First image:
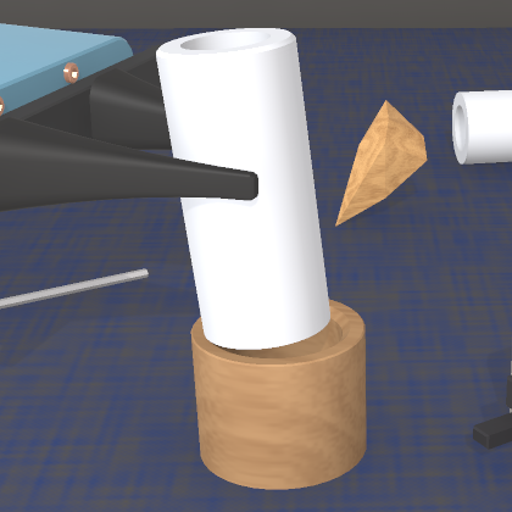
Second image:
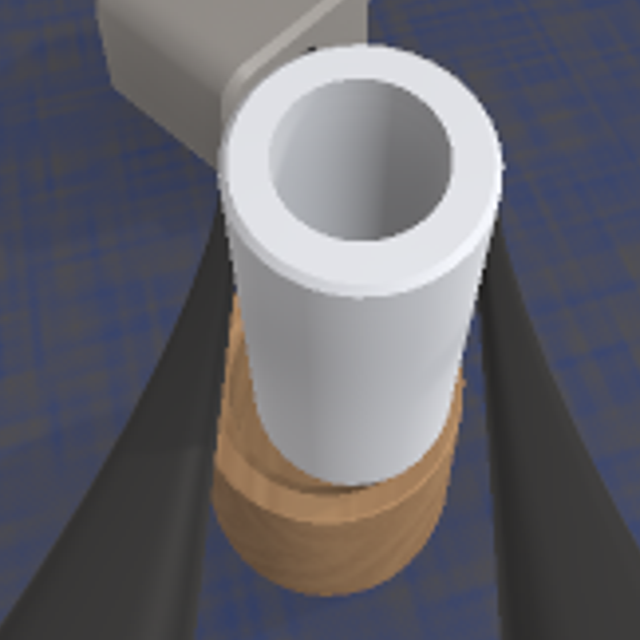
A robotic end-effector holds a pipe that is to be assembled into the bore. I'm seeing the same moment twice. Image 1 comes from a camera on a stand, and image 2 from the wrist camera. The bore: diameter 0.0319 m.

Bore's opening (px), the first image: (278, 327)
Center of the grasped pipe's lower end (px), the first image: (267, 323)
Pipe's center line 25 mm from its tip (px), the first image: (253, 226)
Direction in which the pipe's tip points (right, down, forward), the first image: [0.09, 0.90, 0.42]
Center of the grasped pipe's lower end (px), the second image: (352, 377)
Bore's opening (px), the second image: (327, 376)
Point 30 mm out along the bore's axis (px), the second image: (326, 280)
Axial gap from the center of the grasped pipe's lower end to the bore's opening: 0.3 cm
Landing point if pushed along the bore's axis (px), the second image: (352, 385)
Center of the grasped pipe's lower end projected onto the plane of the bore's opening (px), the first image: (267, 333)
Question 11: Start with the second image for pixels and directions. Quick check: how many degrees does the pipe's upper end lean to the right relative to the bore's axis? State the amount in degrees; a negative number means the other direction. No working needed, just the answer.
0.0
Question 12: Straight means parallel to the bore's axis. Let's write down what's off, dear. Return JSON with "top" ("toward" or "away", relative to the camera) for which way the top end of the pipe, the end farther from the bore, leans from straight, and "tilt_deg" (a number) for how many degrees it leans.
{"top": "toward", "tilt_deg": 5.5}
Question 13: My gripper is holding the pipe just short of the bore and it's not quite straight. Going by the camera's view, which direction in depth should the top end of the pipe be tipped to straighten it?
Away from the camera
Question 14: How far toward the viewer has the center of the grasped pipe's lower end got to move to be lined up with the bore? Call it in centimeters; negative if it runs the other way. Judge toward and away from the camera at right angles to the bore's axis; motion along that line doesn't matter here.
-0.1
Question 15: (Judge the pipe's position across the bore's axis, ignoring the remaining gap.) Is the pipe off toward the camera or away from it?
toward
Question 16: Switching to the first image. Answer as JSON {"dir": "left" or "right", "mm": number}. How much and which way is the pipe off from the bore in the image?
{"dir": "left", "mm": 3}
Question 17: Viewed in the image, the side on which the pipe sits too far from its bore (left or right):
Left
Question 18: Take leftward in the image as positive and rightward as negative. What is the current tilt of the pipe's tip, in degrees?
-5.2°
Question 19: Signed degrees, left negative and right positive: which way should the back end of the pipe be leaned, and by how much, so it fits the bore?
+5.2°
